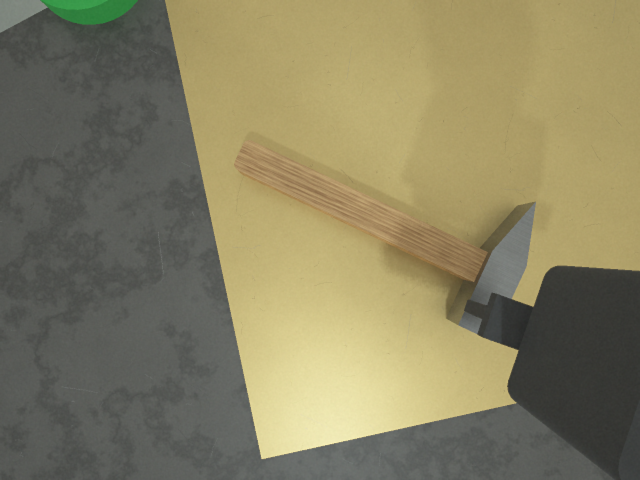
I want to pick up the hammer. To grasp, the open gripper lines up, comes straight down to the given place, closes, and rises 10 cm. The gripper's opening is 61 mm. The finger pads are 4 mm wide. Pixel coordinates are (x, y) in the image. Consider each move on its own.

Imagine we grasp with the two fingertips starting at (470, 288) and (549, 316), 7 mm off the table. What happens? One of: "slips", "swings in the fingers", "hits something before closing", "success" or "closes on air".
hits something before closing

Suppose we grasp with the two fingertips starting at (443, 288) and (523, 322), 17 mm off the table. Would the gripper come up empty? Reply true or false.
false

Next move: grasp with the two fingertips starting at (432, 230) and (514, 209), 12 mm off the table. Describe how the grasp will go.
A finger hits the hammer on the way in.

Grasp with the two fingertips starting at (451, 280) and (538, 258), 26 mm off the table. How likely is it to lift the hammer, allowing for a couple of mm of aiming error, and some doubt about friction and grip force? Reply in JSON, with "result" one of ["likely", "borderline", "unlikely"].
{"result": "borderline"}

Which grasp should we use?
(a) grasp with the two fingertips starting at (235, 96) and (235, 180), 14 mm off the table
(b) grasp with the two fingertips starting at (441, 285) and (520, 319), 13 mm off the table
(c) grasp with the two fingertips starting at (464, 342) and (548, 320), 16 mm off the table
(b)
